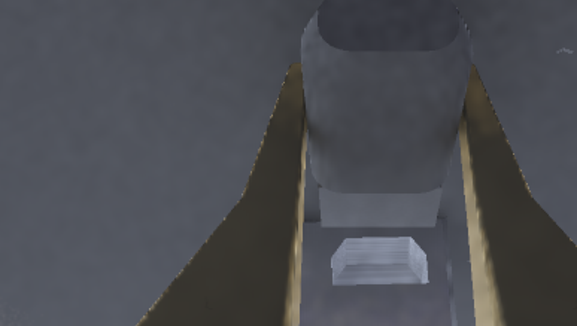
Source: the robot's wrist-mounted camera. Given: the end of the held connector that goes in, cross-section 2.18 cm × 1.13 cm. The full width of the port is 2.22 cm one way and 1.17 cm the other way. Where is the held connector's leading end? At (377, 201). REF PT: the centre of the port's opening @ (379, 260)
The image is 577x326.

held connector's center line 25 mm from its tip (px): (381, 134)
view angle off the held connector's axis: 27°
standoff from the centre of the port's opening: 34.7 mm
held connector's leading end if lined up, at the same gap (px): (384, 191)
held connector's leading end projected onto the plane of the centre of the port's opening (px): (373, 269)
